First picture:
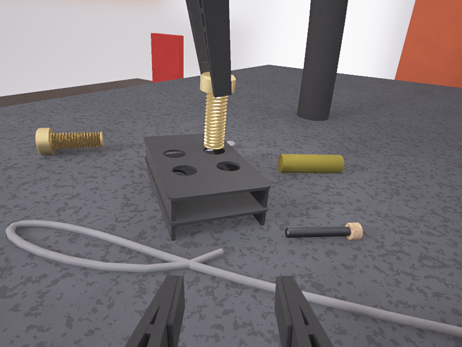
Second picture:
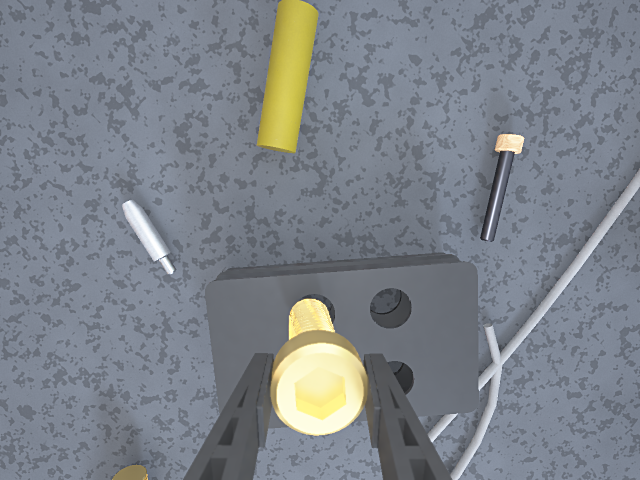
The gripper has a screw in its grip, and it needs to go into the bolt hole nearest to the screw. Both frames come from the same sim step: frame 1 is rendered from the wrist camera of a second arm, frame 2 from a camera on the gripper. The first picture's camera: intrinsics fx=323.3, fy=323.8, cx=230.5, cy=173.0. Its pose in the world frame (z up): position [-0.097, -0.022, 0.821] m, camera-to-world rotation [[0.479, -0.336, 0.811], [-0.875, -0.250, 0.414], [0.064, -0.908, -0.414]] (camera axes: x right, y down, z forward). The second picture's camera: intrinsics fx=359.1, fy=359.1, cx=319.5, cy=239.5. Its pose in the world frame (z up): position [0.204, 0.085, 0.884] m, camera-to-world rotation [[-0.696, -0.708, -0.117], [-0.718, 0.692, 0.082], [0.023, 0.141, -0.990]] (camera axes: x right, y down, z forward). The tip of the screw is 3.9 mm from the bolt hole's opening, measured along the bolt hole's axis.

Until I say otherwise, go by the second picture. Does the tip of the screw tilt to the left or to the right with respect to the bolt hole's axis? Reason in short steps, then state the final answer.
Tip at (309, 316)
50 mm back along its center line: (316, 366)
If it were straight, that would be at (307, 366)
The difference has a component of 8.4 px to the right
At about 2.8 px/mm, that's 8.4 / 2.8 = 3.0 mm
Its back end leans asin(3.0 / 50) = 3° that way, so its tip points to the left
=> left
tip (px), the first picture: (213, 145)
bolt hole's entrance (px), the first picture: (214, 150)
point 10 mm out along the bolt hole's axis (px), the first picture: (214, 140)
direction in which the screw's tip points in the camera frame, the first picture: [-0.08, 0.88, 0.47]
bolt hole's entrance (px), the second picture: (314, 314)
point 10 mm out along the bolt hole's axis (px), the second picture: (314, 321)
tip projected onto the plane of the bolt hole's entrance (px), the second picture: (309, 314)
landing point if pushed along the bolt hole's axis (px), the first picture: (213, 149)
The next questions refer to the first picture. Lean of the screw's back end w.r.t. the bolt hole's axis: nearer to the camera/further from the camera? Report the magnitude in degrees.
3 deg nearer
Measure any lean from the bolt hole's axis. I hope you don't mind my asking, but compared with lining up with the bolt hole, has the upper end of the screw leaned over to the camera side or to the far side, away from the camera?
Camera side
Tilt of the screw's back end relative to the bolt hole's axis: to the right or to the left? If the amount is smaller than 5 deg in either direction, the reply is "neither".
neither
